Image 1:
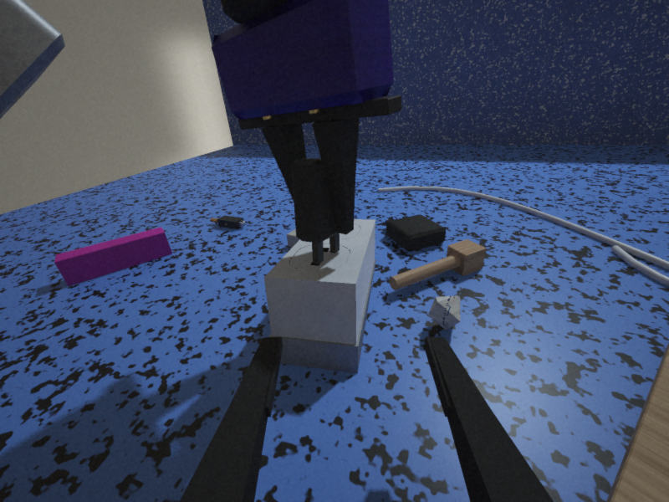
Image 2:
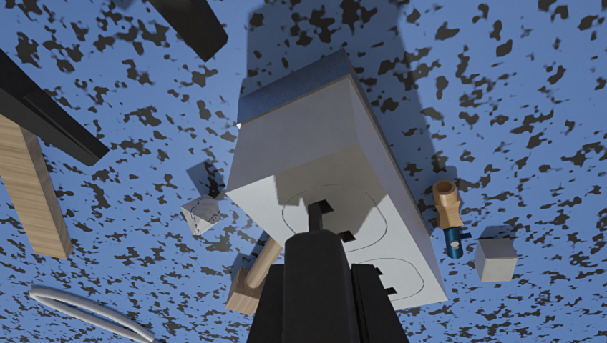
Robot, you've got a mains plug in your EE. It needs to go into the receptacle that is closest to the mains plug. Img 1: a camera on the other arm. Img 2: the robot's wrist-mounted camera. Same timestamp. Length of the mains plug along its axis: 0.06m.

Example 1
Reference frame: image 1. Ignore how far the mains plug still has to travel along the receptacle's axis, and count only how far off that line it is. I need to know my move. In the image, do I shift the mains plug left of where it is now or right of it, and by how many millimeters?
Left of it, 4.0 mm

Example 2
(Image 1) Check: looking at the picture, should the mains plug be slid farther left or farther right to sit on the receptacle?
Farther left

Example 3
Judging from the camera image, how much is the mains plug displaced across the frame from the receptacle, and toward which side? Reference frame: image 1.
4.0 mm toward the right

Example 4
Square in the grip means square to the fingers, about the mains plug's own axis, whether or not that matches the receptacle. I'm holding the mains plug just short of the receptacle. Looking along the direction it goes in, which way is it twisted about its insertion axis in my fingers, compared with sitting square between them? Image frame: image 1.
Counterclockwise

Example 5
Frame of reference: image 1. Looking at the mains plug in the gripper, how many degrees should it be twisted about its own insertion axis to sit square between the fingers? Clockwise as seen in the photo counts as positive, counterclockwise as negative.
14°

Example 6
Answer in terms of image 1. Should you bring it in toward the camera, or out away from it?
Out away from it

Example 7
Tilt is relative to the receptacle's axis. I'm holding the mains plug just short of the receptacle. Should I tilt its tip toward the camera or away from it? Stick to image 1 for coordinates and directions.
Away from the camera.

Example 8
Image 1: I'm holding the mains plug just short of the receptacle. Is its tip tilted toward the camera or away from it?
Toward the camera.

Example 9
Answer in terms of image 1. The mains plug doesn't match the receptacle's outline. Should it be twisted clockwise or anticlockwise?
anticlockwise

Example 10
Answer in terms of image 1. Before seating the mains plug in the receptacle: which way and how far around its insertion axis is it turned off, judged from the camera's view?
clockwise 15°
